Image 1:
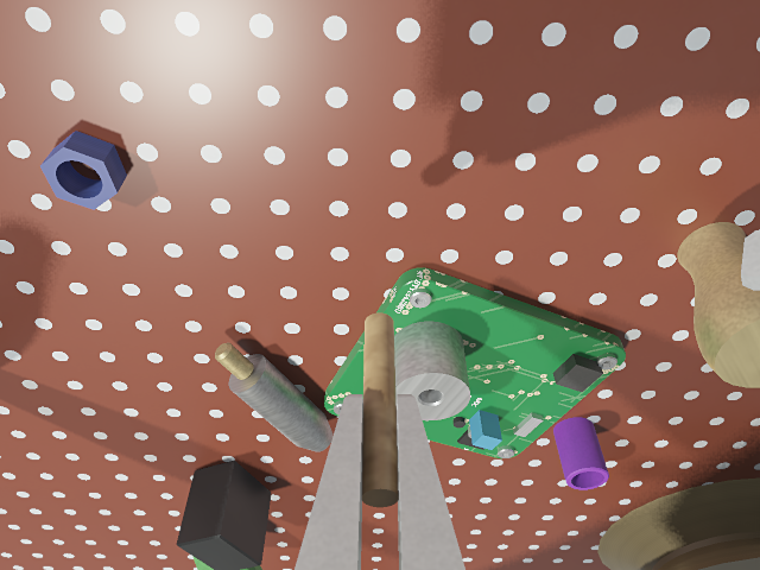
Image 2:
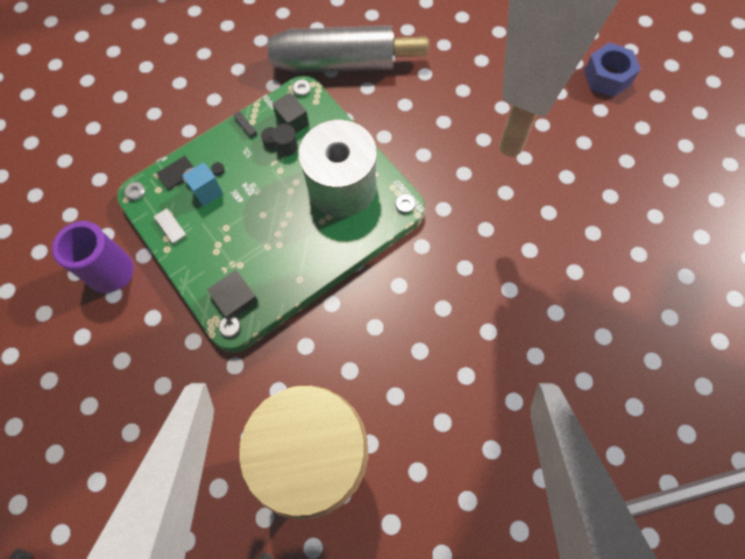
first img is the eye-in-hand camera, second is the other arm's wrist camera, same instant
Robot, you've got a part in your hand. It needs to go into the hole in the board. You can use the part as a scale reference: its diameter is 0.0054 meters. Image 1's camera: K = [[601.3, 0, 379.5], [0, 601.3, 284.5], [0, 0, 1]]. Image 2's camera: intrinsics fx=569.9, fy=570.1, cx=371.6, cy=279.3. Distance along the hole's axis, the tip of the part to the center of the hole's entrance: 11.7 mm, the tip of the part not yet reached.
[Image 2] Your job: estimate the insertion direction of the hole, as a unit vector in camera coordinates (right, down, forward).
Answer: [0.02, 0.36, 0.93]
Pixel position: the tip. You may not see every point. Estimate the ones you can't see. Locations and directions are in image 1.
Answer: (379,323)
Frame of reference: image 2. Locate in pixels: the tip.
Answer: (511,146)
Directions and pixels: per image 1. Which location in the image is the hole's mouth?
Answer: (431,397)
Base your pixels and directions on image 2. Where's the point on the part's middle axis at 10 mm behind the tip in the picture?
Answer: (521,119)
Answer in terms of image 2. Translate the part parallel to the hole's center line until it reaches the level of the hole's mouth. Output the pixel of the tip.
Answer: (500,174)
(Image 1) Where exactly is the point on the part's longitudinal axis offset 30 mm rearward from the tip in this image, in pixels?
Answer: (380,470)
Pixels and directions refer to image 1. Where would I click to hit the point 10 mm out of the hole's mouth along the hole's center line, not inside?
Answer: (433,433)
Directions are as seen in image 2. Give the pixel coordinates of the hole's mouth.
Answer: (337,152)
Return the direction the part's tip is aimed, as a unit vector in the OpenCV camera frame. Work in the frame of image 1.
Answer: [-0.01, -0.68, 0.73]
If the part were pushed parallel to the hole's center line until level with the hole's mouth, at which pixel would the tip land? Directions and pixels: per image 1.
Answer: (379,280)
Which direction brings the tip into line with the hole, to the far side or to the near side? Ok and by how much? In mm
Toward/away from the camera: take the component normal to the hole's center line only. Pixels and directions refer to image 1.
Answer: Far side, 39.3 mm
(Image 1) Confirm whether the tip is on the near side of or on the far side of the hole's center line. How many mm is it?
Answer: Near side, 39.3 mm
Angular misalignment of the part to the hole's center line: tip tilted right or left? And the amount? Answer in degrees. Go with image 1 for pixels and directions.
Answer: 0°
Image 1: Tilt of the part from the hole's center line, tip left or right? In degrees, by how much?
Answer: 0°
